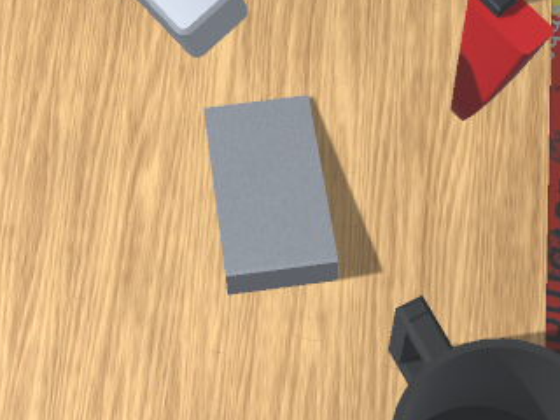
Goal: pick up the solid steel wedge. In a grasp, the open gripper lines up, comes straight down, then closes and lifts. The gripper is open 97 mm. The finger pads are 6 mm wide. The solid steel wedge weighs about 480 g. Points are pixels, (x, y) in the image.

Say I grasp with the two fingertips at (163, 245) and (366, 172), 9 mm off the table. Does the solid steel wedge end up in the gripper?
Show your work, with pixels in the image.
Way in: clear.
The fingers overlap it by 10 mm from their tips.
Width at the pads: 50 mm
Once gripped, the pads press on it about 10° from head-on.
Weight: about 480 g
Center of mass: (272, 211), 2 mm horizontally from the middle of where it's gripped
The pads can hold that.
Answer: Yes.
